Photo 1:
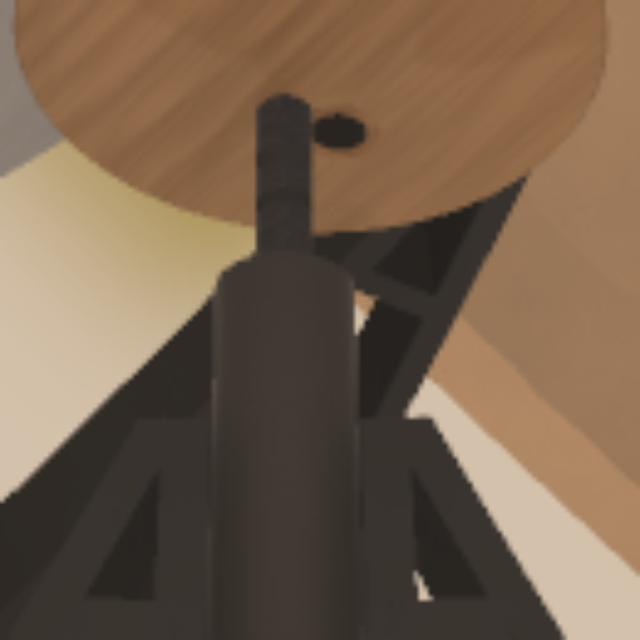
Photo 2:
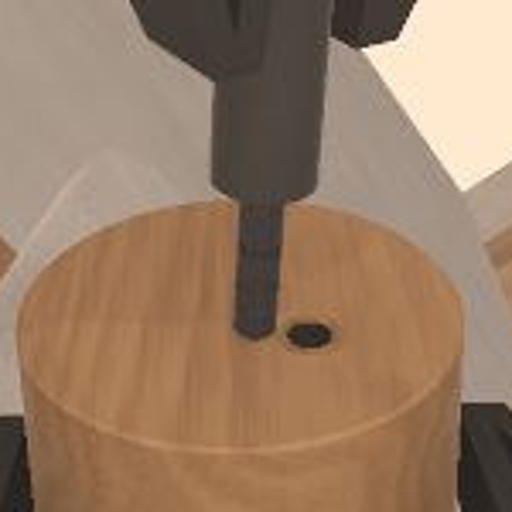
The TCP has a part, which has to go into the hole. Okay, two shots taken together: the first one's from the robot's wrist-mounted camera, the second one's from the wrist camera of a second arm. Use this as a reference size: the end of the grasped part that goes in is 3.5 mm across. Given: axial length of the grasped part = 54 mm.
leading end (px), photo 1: x=284, y=105
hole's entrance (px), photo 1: x=338, y=132
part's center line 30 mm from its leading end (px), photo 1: x=285, y=525
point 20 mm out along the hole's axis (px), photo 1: x=329, y=387
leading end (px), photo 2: x=254, y=331
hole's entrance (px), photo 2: x=310, y=335
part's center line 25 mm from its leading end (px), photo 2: x=271, y=43
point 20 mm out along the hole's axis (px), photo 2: x=308, y=106
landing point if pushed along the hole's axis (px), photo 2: x=254, y=334
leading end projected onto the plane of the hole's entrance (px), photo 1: x=284, y=102
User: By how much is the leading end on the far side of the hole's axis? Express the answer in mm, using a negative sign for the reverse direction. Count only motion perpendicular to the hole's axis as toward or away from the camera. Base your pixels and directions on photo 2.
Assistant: 0.2
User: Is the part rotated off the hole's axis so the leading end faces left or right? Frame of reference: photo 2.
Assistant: left
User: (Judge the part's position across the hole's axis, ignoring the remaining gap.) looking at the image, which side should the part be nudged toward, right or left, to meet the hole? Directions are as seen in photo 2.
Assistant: right
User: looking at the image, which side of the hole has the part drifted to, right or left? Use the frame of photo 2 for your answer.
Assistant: left
